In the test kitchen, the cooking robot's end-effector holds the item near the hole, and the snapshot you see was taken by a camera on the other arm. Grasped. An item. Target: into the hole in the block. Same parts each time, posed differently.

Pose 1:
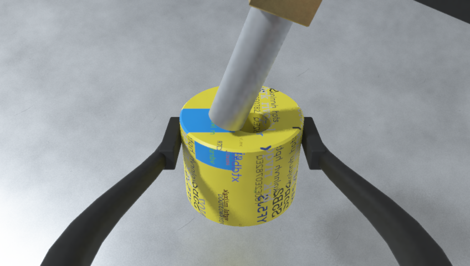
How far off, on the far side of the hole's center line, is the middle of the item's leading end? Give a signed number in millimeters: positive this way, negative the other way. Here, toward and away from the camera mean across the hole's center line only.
-5.2
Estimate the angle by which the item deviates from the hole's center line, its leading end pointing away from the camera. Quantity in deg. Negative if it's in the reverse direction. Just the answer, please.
+3.2
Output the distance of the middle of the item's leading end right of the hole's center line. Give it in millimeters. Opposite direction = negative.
-10.6
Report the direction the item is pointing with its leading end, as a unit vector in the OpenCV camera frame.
[-0.34, 0.73, 0.59]

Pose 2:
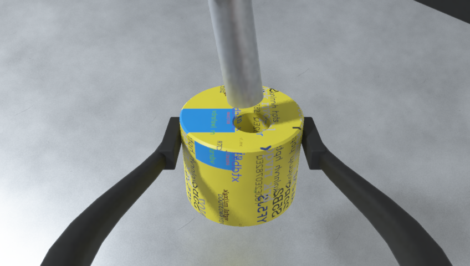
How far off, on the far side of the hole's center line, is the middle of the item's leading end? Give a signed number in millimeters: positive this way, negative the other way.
+0.7
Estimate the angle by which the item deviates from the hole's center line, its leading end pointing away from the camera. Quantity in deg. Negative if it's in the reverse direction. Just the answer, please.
+3.1
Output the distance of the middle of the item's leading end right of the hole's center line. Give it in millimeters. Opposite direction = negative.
-3.1
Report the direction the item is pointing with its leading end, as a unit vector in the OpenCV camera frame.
[0.15, 0.78, 0.61]

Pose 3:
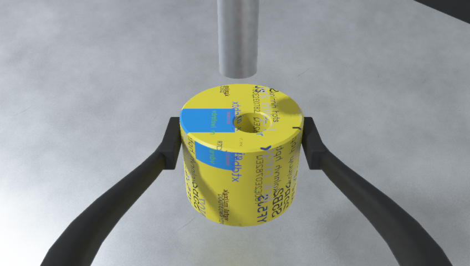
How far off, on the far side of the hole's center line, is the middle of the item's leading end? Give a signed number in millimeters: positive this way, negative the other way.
+3.1
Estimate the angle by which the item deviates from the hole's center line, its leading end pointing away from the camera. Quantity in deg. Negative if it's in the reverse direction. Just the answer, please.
0.0
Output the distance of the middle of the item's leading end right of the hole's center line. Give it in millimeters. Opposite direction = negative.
-6.1
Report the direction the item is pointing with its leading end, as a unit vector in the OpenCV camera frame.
[0.00, 0.81, 0.58]

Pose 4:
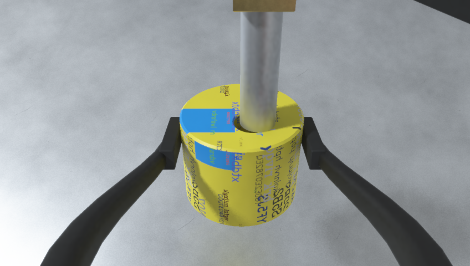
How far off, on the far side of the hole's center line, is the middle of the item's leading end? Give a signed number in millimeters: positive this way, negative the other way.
-0.5
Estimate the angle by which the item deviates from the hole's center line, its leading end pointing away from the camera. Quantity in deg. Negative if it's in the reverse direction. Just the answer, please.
0.0
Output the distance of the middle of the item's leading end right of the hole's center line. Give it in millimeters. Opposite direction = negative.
+2.2
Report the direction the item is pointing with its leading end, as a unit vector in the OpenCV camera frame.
[0.00, 0.82, 0.58]
